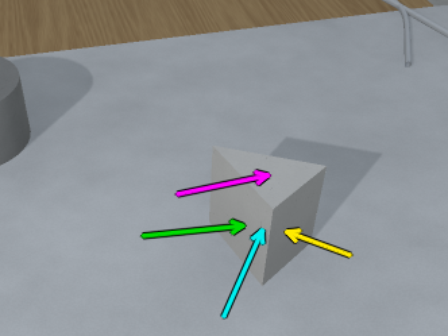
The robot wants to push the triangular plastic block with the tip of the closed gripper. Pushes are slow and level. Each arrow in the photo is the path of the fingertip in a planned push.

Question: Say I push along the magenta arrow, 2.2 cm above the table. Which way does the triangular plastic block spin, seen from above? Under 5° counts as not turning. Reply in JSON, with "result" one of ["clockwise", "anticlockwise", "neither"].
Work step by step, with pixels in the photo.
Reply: The push goes from (178, 194) to (267, 175).
In the photo, it goes mostly right.
The center of mass is at (264, 212). Projected to the push's height, it's at (265, 204).
The push's line passes above the center of mass.
Pushing right, above the center of mass, turns it clockwise.
Answer: {"result": "clockwise"}
